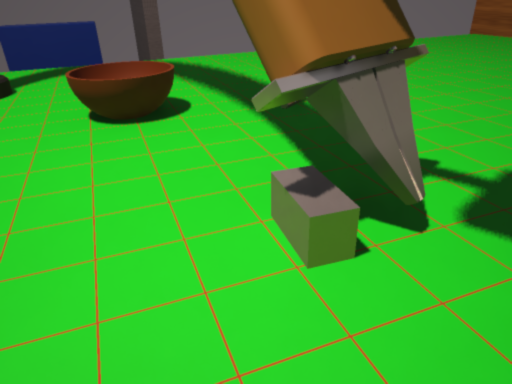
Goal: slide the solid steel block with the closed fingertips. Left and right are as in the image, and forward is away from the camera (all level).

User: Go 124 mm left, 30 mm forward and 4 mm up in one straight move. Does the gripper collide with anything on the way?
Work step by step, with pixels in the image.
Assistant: Path of the gripper's tip: (416, 201) to (162, 172)
Height above the table: 17 mm to 21 mm
After 28 mm, a finger hits the solid steel block at (328, 180).
Answer: Yes
